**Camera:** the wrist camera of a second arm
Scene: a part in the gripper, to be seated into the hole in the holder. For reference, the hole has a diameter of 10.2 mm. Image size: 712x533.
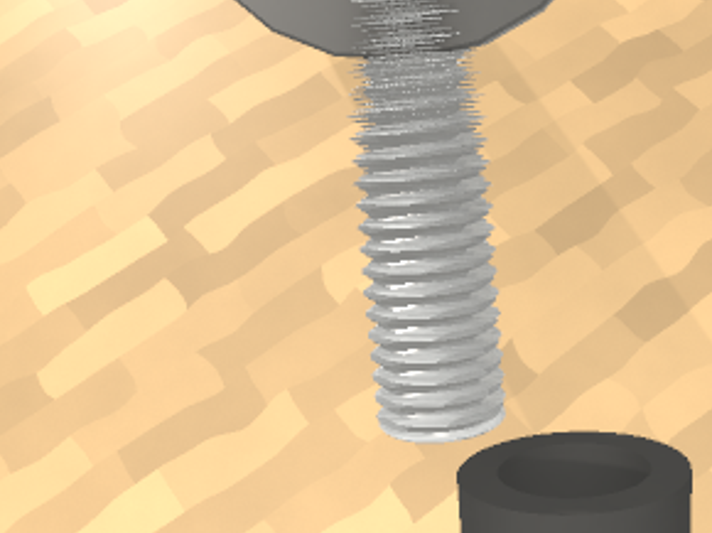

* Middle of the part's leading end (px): (442, 421)
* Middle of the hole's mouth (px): (574, 468)
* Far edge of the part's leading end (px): (444, 400)
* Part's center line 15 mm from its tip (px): (425, 225)
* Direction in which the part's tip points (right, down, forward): [0.06, 0.95, 0.30]
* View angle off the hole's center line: 69 degrees
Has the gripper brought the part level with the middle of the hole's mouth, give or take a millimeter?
Yes
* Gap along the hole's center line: 0.4 mm
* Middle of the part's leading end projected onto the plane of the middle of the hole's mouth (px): (442, 425)
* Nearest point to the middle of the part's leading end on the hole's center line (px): (574, 463)
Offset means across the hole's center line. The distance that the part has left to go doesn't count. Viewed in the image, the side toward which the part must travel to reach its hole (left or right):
Right
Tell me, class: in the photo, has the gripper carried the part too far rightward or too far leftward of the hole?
It has carried it too far leftward.
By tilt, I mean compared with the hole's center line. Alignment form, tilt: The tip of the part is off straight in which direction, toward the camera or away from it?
The tip is off straight by 2° away from the camera.
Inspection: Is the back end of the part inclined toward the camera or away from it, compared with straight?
The back end is inclined 2° toward the camera.
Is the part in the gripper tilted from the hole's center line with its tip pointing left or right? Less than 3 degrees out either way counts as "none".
none
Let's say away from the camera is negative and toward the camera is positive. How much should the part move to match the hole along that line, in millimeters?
+10.7 mm
